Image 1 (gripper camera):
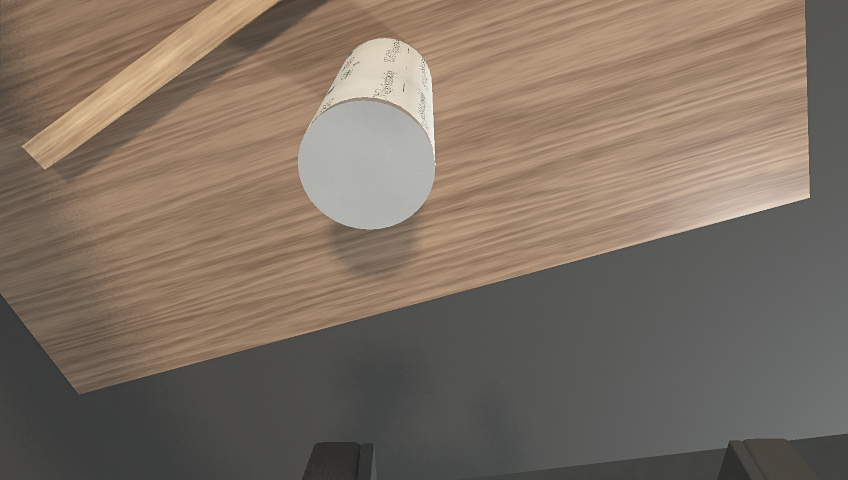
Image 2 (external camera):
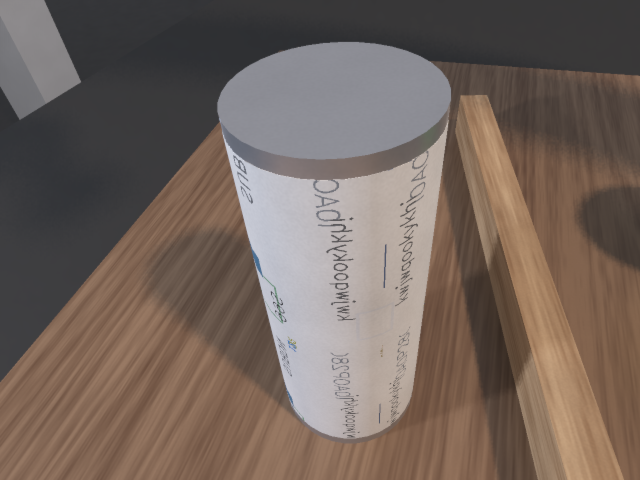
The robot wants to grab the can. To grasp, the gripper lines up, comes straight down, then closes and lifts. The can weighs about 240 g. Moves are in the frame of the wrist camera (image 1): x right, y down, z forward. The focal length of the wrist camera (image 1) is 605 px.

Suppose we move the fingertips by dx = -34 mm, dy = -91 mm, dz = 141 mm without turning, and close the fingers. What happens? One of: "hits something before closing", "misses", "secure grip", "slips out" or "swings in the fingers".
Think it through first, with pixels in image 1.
Open fingertips: (321, 131) and (472, 130)
Their height above the table: 106 mm
Way in: a finger hits the can at (307, 130).
Answer: hits something before closing
